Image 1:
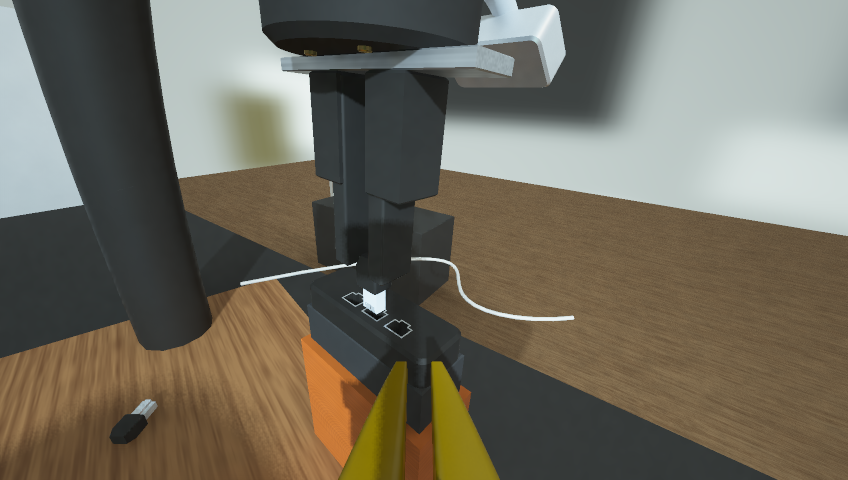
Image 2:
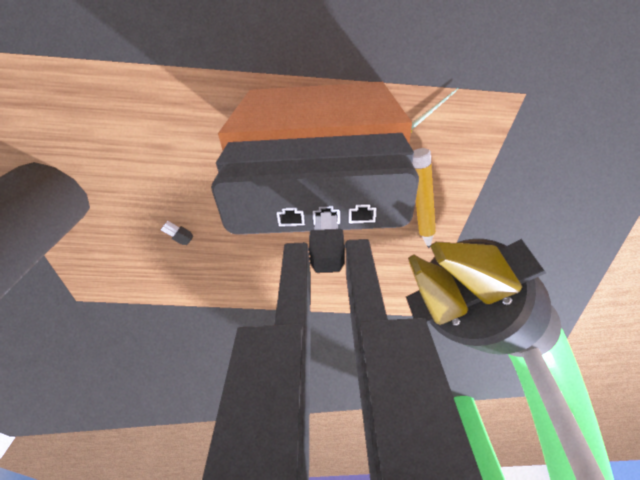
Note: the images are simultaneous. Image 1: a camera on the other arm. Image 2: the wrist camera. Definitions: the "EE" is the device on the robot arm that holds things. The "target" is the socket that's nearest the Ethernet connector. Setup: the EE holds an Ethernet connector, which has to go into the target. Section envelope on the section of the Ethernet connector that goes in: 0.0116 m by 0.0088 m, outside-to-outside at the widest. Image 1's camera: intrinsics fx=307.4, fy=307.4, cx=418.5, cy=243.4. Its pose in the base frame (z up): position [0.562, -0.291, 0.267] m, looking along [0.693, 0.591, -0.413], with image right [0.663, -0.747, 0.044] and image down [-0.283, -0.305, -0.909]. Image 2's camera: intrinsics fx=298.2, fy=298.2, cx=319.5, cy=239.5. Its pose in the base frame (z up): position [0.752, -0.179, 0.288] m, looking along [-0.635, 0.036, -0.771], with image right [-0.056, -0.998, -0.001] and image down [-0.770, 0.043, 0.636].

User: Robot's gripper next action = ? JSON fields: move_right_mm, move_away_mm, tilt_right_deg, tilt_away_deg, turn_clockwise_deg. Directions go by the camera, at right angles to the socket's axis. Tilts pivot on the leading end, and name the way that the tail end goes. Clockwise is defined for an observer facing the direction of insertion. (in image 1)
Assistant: {"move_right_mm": 0.1, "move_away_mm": -0.1, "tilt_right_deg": 0, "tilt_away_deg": 0, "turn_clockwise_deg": 0}
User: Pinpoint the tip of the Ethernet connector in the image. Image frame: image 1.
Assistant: (374, 307)
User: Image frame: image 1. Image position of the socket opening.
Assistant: (374, 312)
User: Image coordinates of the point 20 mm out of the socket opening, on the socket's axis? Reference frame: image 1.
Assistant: (374, 283)
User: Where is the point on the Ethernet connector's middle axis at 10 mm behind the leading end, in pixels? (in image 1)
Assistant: (374, 293)
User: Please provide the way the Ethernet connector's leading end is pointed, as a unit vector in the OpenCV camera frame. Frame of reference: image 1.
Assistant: [-0.04, 0.91, 0.41]
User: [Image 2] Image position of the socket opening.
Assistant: (326, 217)
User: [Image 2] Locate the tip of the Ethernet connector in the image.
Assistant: (326, 220)
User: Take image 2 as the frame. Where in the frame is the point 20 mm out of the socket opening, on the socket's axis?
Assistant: (327, 240)
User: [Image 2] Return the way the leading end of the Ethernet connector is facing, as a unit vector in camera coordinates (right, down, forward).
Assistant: [0.00, -0.64, 0.77]
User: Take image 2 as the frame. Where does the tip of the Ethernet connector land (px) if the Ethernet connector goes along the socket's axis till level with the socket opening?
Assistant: (326, 217)
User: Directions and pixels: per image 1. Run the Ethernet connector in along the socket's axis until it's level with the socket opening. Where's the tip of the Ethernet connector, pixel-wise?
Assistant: (374, 312)
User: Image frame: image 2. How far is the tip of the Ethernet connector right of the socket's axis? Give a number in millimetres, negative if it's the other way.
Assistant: -0.1
